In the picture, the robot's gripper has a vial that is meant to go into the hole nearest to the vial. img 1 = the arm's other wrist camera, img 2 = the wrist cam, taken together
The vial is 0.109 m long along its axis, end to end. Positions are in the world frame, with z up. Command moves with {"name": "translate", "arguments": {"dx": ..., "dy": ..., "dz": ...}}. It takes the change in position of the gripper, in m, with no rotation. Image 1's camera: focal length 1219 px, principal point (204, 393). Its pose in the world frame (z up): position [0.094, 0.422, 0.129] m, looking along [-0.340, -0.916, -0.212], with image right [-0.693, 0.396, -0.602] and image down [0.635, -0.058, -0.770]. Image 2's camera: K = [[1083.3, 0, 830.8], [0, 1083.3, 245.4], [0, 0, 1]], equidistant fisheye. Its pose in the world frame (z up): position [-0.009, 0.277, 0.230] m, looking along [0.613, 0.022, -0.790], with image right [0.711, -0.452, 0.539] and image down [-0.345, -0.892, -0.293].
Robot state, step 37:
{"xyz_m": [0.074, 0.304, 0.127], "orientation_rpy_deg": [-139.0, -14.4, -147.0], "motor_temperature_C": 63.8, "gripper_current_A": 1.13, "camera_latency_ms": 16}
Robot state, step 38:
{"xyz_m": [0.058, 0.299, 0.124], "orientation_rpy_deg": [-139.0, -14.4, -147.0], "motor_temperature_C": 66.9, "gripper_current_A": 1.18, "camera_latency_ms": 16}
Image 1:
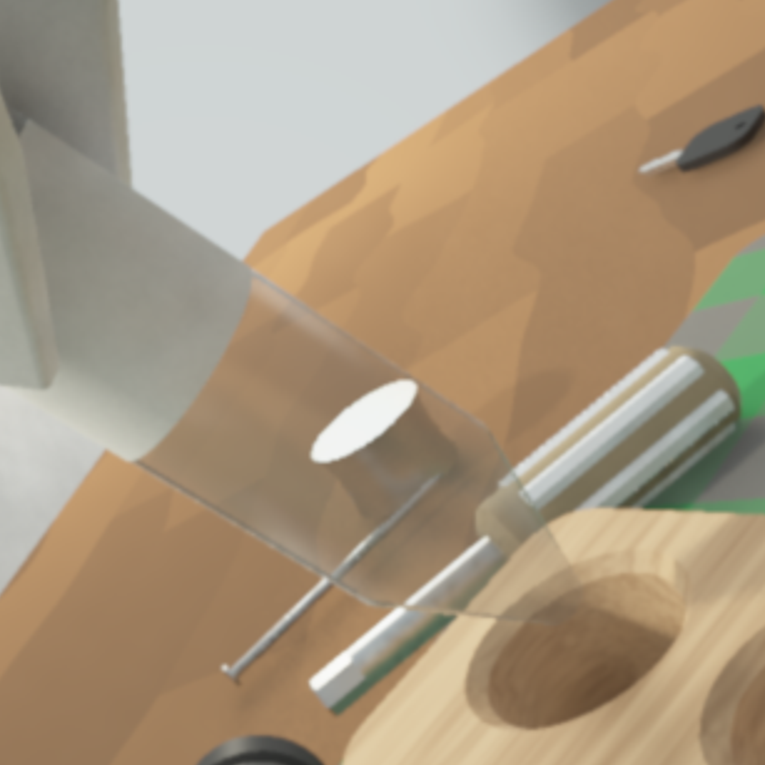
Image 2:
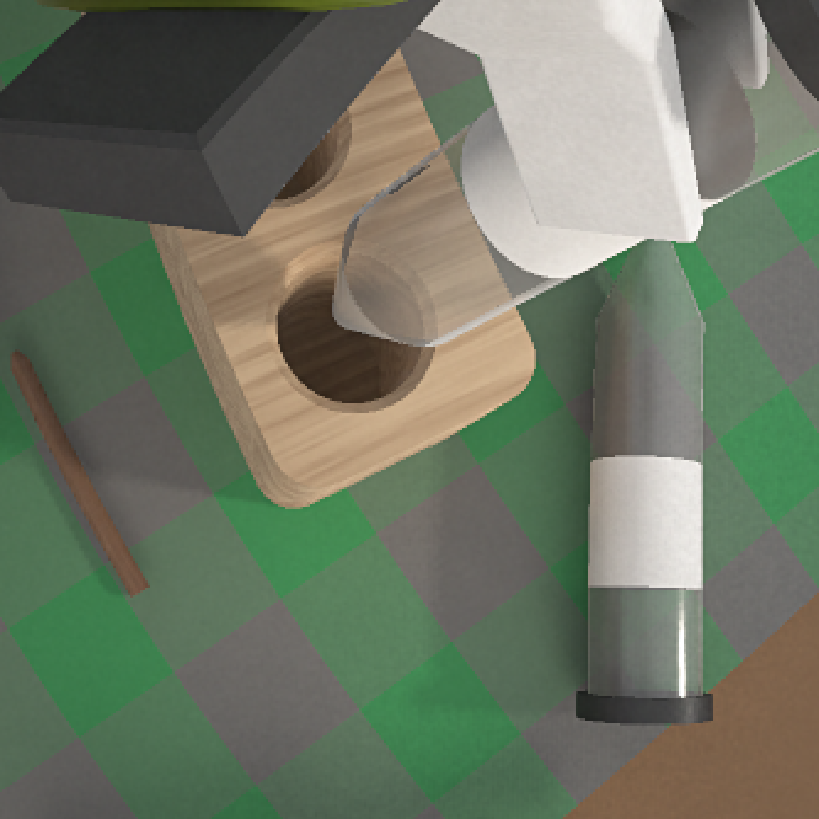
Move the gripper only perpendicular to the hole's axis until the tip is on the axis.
{"name": "translate", "arguments": {"dx": 0.001, "dy": -0.002, "dz": 0.000}}
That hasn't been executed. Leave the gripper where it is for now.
{"name": "translate", "arguments": {"dx": 0.000, "dy": 0.000, "dz": 0.000}}
